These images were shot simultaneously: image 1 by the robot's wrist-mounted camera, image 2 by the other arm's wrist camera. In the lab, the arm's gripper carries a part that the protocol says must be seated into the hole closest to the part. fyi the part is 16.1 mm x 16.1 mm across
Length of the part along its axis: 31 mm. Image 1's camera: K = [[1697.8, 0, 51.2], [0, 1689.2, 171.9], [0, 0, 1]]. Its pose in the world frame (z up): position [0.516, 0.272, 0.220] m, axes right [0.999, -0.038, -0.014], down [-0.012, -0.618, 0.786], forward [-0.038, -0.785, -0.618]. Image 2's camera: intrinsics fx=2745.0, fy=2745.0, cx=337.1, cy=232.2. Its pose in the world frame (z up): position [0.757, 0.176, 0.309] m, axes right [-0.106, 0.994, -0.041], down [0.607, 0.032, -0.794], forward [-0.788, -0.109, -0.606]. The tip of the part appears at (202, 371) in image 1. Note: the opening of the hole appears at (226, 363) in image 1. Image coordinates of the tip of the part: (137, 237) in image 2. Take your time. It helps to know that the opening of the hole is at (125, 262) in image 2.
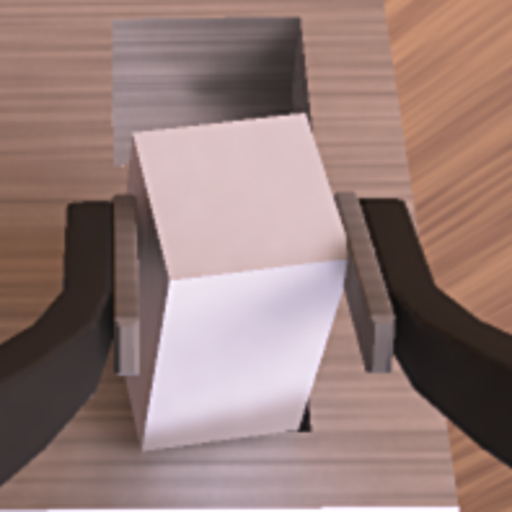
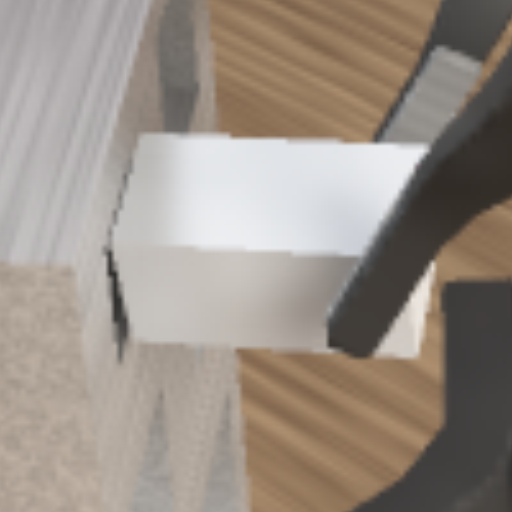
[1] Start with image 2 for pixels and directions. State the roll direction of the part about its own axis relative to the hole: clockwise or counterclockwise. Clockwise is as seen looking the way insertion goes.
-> counterclockwise
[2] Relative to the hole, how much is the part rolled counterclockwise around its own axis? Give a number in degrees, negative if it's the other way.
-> 10
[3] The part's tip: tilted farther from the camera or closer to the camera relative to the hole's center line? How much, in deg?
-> 4° farther
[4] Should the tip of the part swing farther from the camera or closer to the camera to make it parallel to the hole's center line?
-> closer
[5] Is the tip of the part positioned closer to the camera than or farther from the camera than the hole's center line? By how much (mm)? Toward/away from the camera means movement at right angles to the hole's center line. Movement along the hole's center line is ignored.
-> 1.0 mm farther
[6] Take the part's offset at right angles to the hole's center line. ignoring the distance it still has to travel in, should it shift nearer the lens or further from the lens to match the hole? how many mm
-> nearer the lens, 1.0 mm
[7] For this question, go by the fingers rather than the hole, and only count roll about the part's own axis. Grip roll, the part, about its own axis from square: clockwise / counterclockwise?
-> counterclockwise
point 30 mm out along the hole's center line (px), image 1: (240, 188)
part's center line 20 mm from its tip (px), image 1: (225, 265)
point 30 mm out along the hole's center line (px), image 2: (400, 271)
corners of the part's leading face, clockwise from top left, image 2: (141, 132), (163, 232), (133, 341), (109, 242)
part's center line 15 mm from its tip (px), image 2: (271, 244)
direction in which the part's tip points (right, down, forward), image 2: [-0.98, -0.05, 0.18]
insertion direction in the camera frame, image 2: [-0.99, -0.03, 0.11]
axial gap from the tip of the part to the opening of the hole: 1.0 mm
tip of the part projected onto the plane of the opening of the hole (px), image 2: (127, 236)
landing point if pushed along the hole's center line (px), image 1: (202, 376)
